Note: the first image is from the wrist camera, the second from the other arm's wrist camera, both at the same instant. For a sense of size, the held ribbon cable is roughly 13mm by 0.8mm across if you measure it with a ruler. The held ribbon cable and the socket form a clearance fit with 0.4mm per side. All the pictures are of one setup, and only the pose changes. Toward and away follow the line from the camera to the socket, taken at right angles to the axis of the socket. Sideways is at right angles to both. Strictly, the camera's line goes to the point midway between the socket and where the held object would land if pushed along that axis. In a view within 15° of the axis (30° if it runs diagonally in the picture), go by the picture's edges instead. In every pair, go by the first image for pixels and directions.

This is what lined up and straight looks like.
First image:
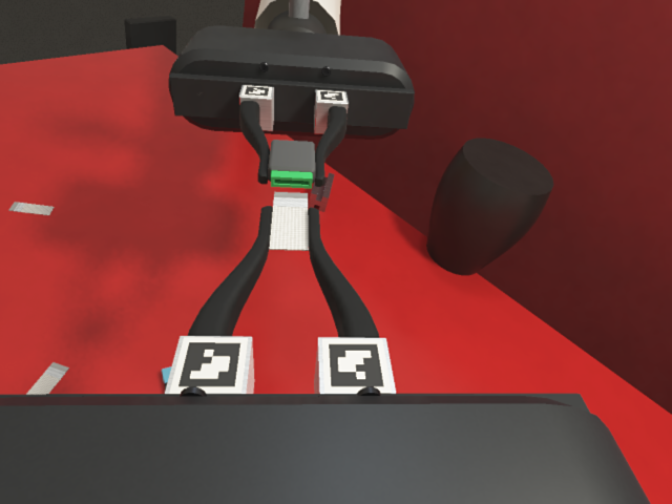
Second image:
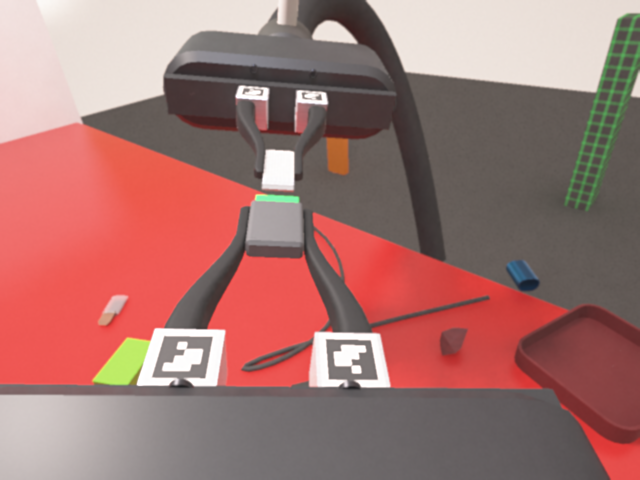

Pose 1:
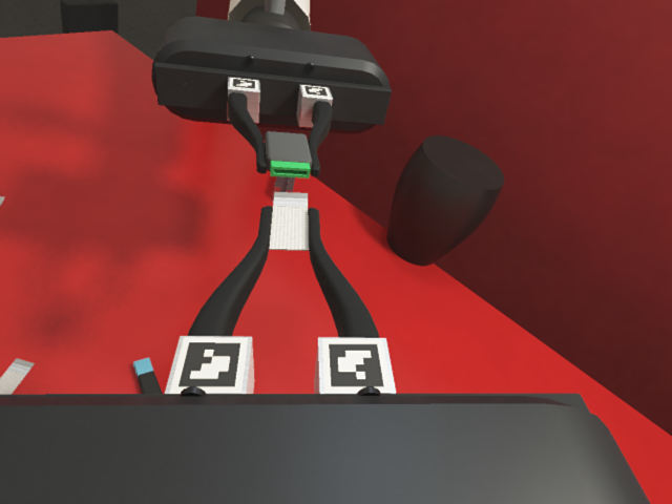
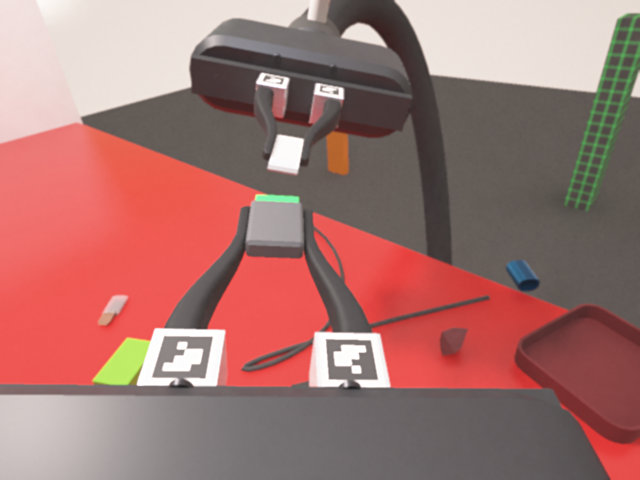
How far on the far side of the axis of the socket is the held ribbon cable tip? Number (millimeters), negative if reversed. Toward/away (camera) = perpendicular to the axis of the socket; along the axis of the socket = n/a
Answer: -2.3
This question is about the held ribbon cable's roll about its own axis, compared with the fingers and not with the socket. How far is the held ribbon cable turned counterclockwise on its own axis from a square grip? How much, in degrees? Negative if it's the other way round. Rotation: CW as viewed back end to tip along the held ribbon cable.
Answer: 0.0
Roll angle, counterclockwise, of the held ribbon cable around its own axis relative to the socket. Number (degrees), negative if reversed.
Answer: 4.1

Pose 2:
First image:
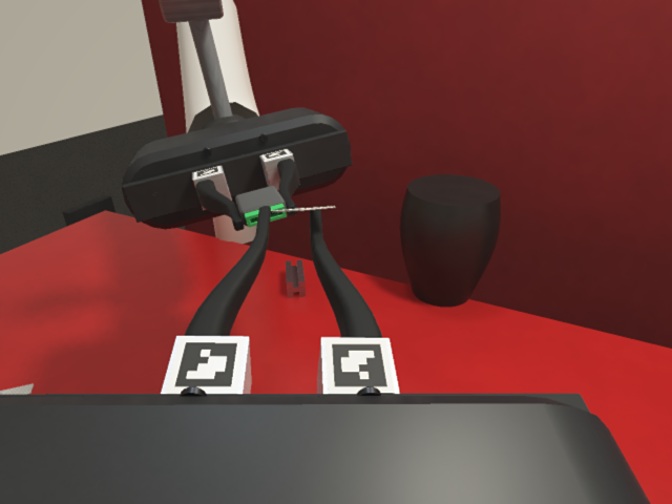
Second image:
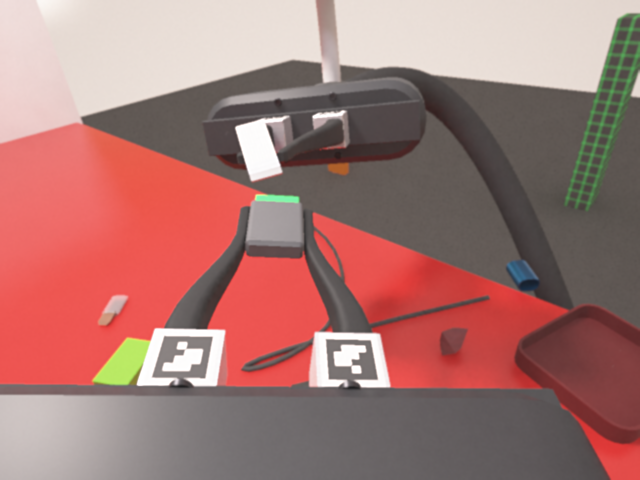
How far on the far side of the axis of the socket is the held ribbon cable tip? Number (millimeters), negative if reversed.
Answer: -3.4
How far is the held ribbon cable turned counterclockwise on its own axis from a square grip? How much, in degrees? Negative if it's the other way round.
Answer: 7.9
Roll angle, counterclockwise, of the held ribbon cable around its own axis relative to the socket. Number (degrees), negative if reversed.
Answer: -13.0

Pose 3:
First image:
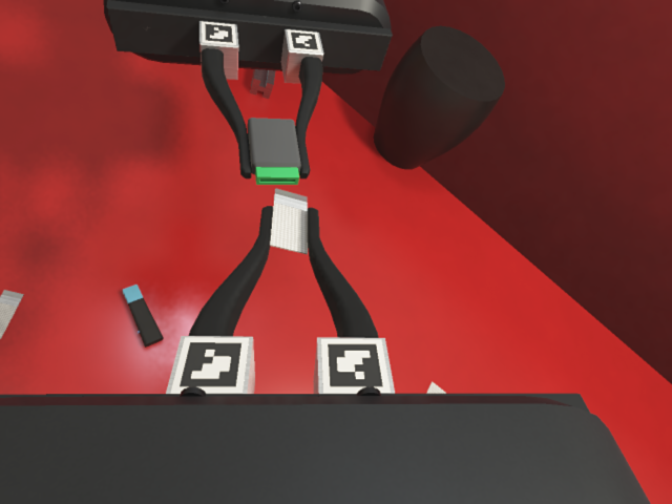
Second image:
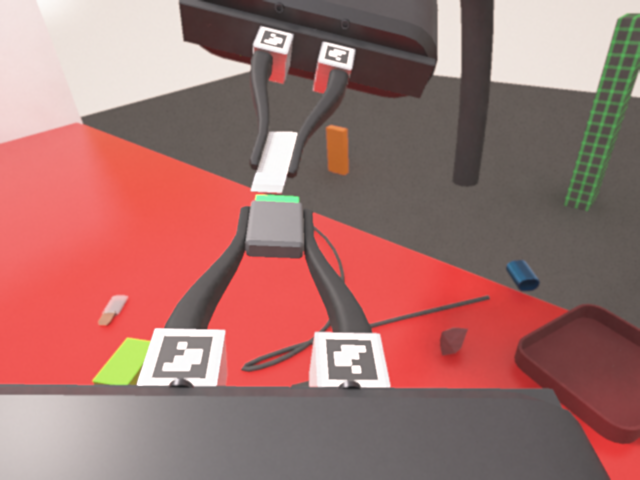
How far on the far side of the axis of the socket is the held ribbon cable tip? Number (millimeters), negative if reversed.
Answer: 1.0
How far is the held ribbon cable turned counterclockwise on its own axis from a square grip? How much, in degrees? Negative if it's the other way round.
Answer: -15.4
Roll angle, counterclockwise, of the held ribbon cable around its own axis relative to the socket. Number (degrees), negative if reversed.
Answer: -10.5

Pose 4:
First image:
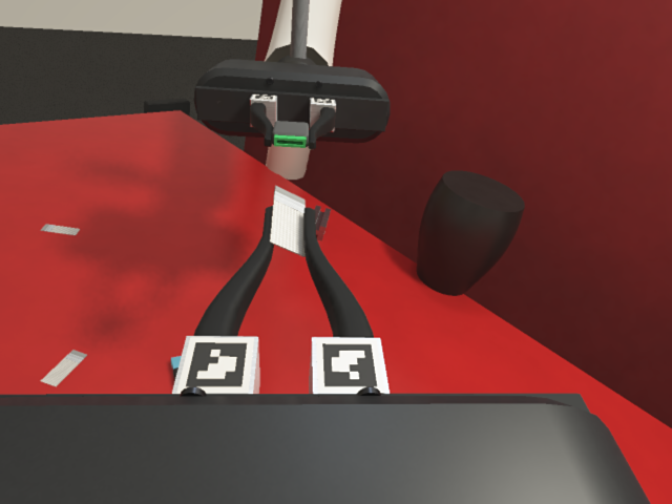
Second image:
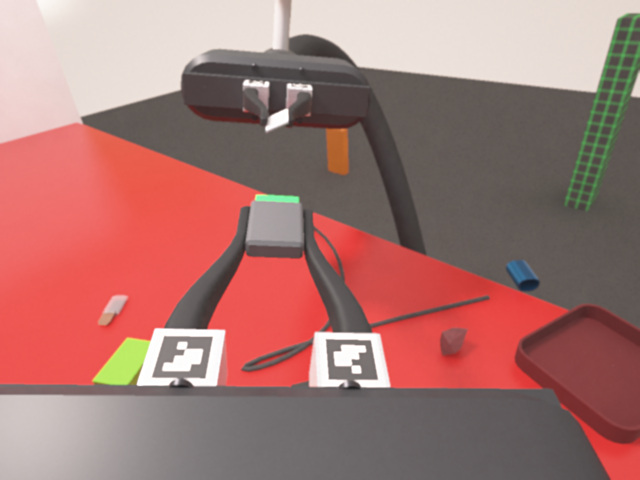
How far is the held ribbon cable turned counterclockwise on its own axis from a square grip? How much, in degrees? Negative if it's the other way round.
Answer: -27.3
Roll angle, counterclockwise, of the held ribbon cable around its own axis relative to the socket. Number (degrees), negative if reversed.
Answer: -27.3

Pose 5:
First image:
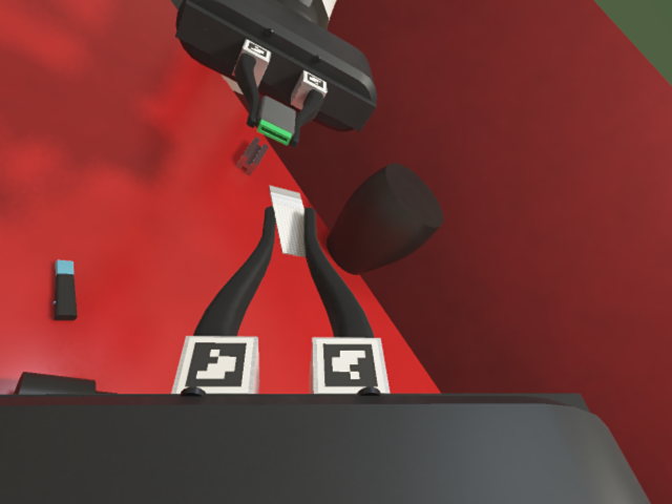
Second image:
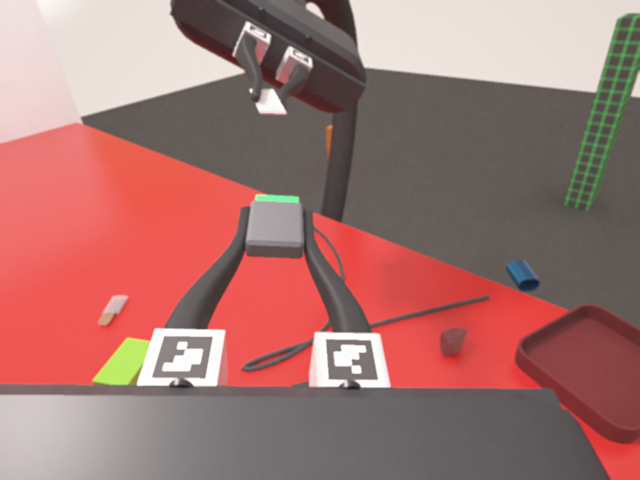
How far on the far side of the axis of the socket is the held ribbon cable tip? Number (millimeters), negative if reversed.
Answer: -9.1
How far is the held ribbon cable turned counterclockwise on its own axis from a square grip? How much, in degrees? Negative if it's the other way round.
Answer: -23.2
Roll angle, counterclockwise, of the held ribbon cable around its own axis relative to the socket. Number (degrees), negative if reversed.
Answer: 1.6
